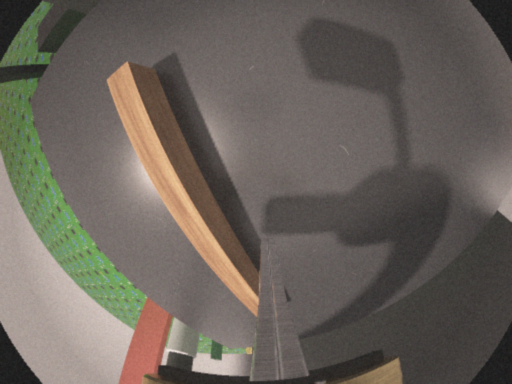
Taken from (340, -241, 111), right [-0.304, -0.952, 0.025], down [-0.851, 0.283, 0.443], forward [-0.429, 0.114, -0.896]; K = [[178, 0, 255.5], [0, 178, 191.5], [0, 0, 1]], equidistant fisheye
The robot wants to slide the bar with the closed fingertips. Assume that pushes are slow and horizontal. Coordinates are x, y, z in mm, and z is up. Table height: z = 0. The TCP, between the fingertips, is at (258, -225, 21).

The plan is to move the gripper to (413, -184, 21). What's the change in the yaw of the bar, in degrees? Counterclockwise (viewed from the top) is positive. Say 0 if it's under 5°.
0

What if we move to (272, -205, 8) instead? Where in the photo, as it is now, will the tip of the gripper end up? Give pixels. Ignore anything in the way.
(233, 223)
